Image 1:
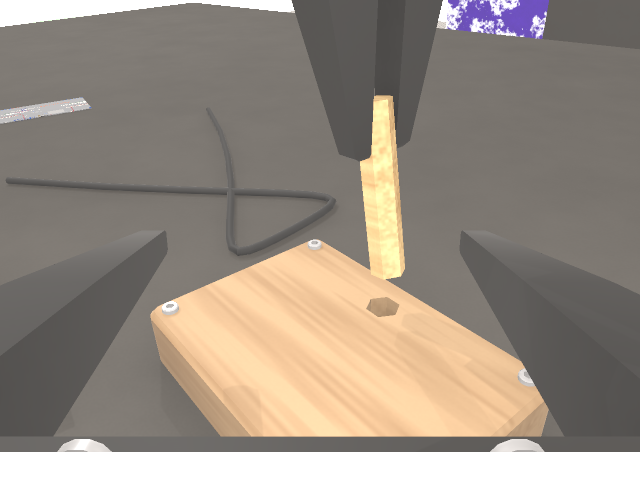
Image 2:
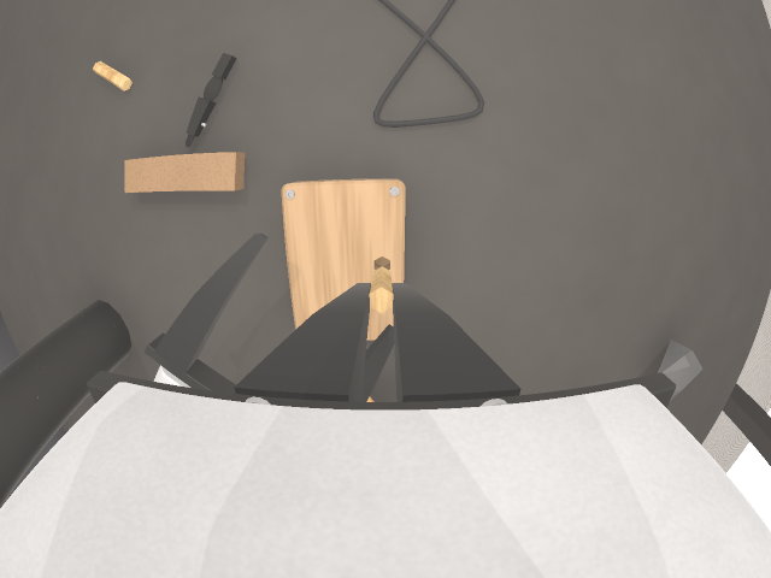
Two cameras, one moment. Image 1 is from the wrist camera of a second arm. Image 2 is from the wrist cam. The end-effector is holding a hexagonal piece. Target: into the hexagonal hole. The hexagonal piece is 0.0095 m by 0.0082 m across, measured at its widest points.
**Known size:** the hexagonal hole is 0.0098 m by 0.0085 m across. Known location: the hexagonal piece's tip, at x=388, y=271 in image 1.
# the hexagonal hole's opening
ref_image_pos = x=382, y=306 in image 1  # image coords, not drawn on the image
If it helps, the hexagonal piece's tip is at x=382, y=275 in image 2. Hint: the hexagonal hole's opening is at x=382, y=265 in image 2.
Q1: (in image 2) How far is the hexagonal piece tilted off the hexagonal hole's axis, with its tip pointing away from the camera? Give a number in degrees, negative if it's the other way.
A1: 9
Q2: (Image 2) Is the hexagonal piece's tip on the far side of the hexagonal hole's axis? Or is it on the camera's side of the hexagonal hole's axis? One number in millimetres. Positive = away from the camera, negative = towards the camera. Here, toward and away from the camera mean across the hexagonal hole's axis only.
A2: 1.4
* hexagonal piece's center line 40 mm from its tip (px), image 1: x=375, y=123
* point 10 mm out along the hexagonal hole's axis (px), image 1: x=384, y=277
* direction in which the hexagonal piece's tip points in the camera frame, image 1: [0.13, 0.91, 0.39]
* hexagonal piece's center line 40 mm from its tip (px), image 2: x=381, y=296
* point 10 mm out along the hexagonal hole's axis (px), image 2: x=382, y=271
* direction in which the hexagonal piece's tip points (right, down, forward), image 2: [0.00, -0.23, 0.97]
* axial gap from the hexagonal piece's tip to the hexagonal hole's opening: 12.8 mm
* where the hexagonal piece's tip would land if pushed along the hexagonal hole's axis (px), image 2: x=382, y=267
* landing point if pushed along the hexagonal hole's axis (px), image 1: x=386, y=309
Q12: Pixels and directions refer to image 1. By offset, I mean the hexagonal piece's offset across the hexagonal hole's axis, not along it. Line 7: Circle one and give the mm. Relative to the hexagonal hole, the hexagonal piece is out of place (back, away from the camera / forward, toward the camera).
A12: Forward, toward the camera, 0.9 mm
